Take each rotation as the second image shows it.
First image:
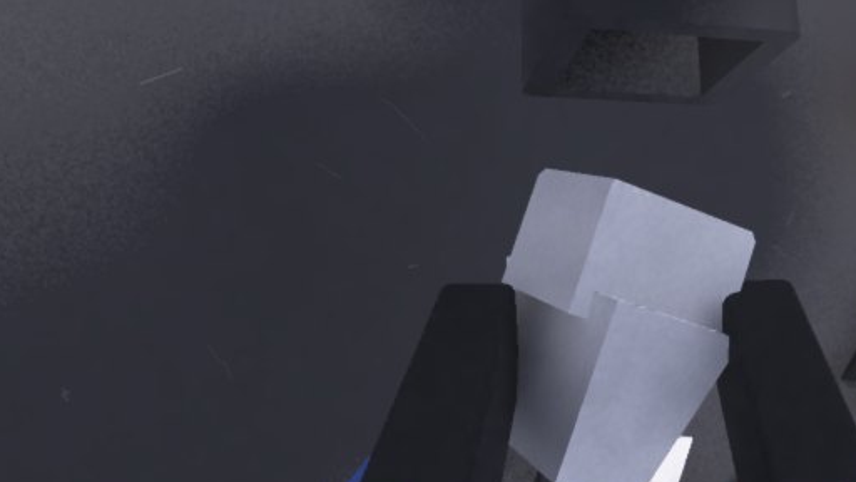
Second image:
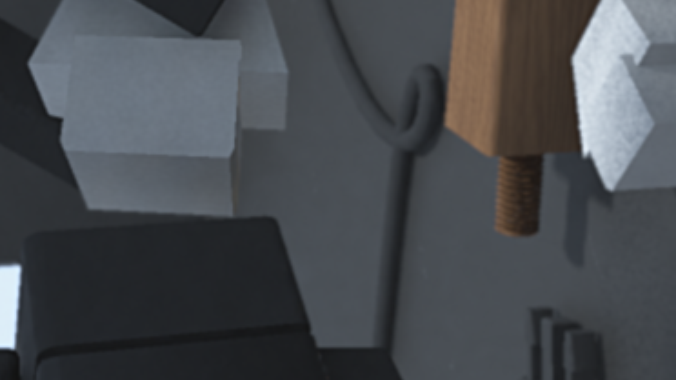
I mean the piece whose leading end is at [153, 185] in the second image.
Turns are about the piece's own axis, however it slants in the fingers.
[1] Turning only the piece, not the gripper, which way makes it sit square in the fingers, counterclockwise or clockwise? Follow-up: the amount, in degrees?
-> clockwise, 29°
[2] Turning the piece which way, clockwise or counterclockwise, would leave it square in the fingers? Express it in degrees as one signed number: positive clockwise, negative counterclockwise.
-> +29
